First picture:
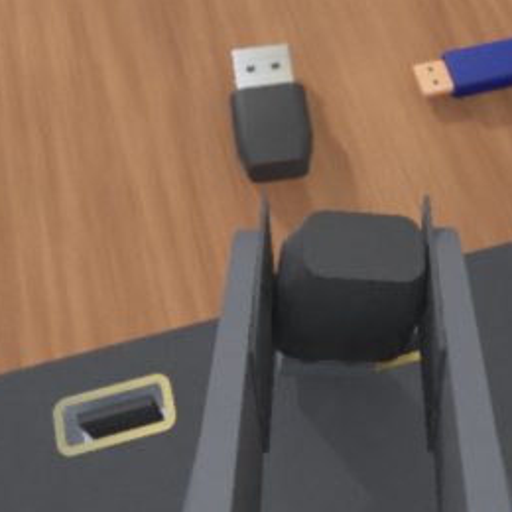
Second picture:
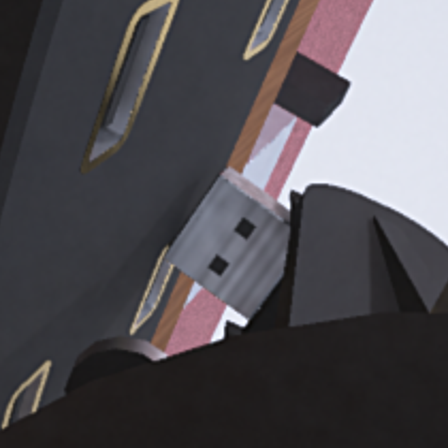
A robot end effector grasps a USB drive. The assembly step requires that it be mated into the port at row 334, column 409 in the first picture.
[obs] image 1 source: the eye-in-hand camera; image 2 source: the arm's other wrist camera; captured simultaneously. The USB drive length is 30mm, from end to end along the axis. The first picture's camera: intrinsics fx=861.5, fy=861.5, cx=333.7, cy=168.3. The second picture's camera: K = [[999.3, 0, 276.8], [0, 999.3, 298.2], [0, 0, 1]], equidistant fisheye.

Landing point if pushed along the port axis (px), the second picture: (187, 206)
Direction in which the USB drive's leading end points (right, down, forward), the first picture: [-0.14, 0.57, 0.81]
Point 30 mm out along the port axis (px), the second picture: (374, 414)
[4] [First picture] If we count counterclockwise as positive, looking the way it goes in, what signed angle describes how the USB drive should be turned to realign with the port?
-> 16°
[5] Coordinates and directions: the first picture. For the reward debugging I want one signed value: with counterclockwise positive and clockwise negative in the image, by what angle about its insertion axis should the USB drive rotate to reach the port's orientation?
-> 16°
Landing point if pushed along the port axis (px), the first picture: (324, 364)
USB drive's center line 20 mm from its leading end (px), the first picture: (348, 291)
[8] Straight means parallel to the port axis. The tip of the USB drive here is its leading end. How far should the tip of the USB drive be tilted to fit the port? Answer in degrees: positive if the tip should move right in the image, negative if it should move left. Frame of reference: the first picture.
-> +6°
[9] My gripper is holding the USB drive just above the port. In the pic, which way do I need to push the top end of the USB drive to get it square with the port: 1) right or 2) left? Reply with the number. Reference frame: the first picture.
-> 2
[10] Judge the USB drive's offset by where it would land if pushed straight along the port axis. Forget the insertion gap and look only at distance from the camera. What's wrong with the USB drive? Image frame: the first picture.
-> Too close to the camera.
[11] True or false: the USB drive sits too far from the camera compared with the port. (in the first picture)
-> False
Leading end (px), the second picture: (194, 211)
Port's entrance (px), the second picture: (158, 281)
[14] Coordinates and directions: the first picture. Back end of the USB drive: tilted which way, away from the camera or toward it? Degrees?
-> Away from the camera, 6°
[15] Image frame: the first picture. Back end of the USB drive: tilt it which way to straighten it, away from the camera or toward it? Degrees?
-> Toward the camera, 6°
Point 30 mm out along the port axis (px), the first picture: (436, 237)
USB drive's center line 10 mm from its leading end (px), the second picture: (267, 264)
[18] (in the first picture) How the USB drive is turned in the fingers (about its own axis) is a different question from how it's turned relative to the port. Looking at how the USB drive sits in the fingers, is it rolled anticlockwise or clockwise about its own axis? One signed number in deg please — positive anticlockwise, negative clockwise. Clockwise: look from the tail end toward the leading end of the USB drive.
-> 1
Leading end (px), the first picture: (324, 361)
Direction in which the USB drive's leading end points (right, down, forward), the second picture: [-0.81, -0.59, -0.04]
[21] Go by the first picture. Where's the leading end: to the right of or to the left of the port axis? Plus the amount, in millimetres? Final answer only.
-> 10.5 mm left
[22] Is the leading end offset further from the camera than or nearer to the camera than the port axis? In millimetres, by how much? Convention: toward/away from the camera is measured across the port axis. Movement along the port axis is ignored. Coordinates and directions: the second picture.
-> 8.1 mm nearer
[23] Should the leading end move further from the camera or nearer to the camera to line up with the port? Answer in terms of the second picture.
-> Further
